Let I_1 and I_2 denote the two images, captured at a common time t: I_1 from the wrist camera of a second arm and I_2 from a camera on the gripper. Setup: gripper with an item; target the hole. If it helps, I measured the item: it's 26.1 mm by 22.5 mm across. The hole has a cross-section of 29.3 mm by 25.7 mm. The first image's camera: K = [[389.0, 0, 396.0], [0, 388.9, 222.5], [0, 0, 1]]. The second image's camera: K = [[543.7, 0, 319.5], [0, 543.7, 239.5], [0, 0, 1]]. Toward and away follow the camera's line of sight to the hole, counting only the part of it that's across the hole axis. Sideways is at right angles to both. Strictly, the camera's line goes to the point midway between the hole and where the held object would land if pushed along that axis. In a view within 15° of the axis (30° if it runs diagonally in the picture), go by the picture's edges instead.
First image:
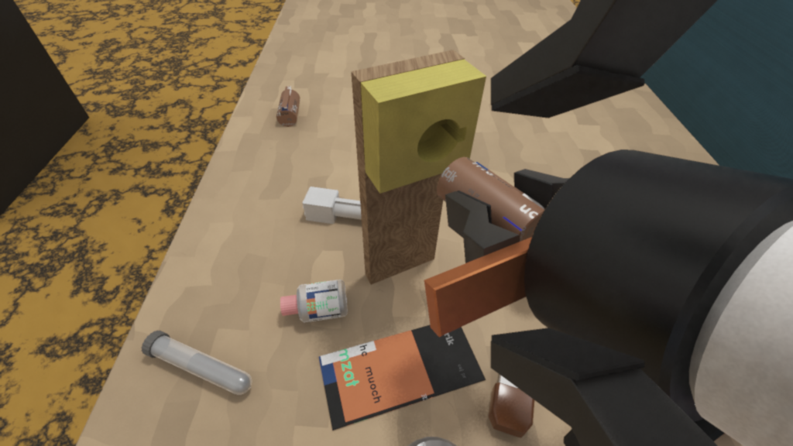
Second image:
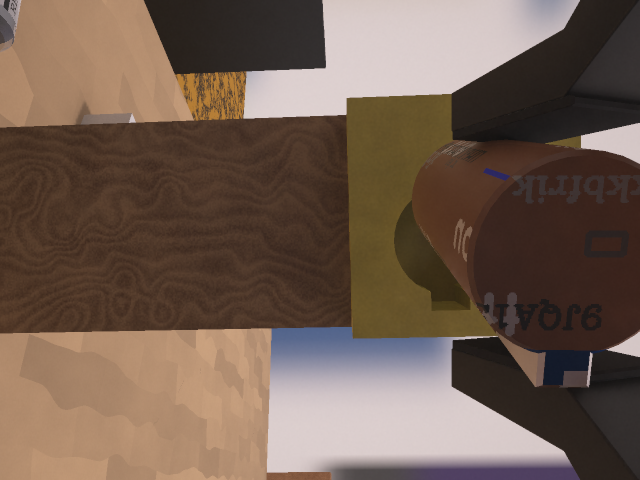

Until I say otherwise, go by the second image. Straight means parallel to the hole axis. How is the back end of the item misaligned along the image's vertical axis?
Tilted down
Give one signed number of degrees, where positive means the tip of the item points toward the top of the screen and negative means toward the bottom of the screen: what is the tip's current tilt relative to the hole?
12.3
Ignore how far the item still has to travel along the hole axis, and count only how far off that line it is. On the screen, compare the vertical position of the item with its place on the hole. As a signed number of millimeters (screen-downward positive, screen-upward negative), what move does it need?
+7.9 mm
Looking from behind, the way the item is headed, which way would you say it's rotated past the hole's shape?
Clockwise.
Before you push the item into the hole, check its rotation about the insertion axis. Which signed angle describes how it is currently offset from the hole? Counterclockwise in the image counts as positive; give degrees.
-1.5°
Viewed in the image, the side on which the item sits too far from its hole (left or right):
Left
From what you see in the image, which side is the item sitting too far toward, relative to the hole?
The left
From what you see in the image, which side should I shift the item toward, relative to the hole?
The right
